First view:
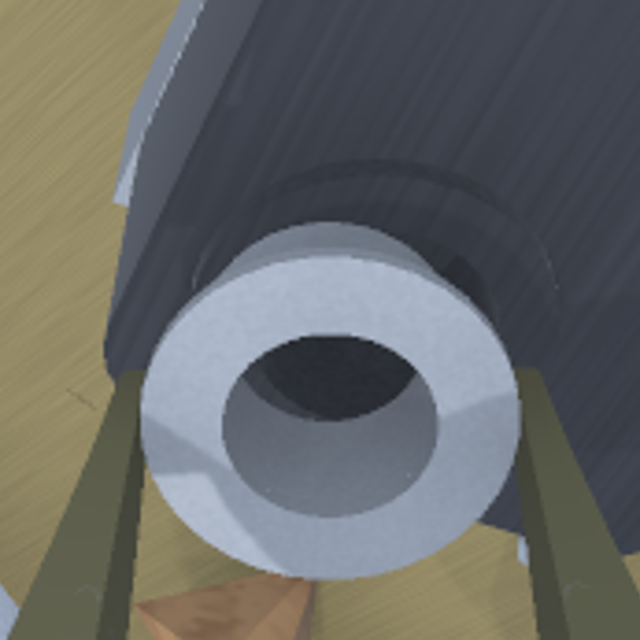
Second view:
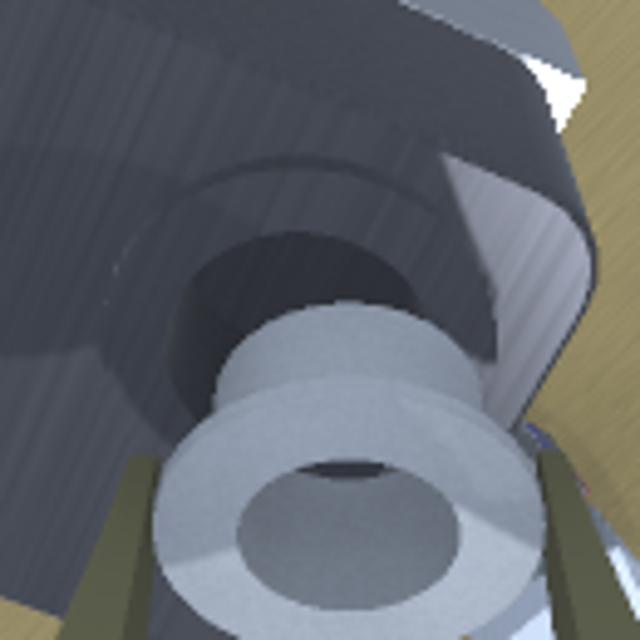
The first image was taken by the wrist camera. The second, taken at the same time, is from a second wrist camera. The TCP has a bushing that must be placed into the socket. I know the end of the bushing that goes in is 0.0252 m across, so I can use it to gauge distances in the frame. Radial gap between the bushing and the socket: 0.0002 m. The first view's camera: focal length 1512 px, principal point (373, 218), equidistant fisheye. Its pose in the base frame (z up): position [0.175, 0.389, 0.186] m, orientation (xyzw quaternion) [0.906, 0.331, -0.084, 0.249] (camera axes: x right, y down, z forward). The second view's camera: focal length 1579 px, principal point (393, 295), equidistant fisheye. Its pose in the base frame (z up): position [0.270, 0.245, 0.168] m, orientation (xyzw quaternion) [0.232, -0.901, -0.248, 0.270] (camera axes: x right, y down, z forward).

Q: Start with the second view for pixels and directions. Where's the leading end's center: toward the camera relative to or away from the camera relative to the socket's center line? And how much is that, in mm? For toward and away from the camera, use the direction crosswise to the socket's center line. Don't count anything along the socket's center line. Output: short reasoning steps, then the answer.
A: The second view: leading end at (348, 407), socket at (298, 352)
The first view: leading end at (328, 338), socket at (374, 332)
Let g be the gap along the axis, d the offset away from the second view's camera, and s the offset to the right in the second view
s ≈ 4.8 mm
In the second view it looks 4.9 mm out along the axis: 0.5 g + 0.86 d - 0.03 s = 4.9
In the first view it looks 0.4 mm out along the axis: 0.63 g - 0.78 d - 0.06 s = 0.4
Solving: g = 4.9 mm, d = 3.0 mm
So: 3.0 mm away
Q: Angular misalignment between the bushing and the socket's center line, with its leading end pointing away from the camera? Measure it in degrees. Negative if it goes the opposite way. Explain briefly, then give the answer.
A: If it were straight, the bushing would be seen about 32° from end-on
It's seen about 43° from end-on
Its back end leans 43 - 32 = 11° away from the camera, so its leading end points toward the camera
So: -11
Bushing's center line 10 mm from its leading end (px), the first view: (329, 390)
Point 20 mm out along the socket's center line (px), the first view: (380, 468)
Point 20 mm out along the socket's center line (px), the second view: (293, 471)
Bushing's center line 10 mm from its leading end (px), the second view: (348, 483)
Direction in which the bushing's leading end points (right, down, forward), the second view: [-0.02, -0.62, 0.78]
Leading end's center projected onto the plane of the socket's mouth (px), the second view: (348, 381)
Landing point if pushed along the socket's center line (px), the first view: (328, 308)
